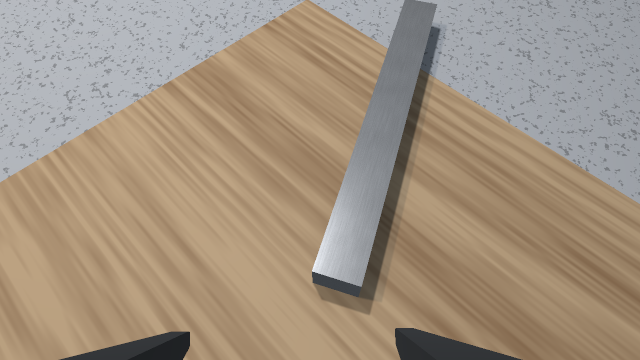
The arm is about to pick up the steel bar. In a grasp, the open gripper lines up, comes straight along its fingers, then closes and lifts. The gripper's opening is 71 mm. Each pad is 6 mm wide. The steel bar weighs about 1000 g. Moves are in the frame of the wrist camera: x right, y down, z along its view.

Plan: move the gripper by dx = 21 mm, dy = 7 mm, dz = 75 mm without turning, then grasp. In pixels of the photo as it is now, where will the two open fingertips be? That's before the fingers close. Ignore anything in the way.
(275, 293) and (406, 292)

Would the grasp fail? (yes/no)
yes
